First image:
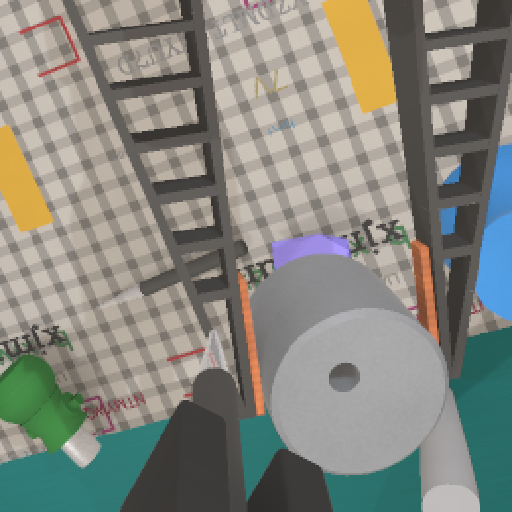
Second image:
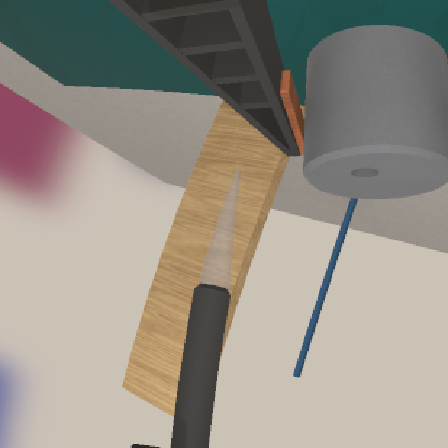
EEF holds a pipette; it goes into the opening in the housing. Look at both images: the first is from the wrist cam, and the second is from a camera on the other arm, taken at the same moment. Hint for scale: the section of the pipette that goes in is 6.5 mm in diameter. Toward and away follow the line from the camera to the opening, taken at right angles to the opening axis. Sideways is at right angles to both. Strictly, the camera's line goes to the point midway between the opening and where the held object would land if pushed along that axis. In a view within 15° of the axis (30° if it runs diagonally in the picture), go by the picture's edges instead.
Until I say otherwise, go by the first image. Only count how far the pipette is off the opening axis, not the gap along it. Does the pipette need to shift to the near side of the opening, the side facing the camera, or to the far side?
far
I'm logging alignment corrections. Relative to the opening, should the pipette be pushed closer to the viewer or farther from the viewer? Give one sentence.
It should be pushed farther from the viewer.
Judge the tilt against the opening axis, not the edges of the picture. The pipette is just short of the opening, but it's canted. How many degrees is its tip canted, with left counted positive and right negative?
-6°
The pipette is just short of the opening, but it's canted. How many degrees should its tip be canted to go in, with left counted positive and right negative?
+6°
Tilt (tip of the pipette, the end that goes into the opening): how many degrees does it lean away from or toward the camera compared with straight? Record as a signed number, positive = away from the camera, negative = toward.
8°
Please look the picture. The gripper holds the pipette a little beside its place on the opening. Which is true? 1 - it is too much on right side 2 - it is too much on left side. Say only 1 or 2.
2
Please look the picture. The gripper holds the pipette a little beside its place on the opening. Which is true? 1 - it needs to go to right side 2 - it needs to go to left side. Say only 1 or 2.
1
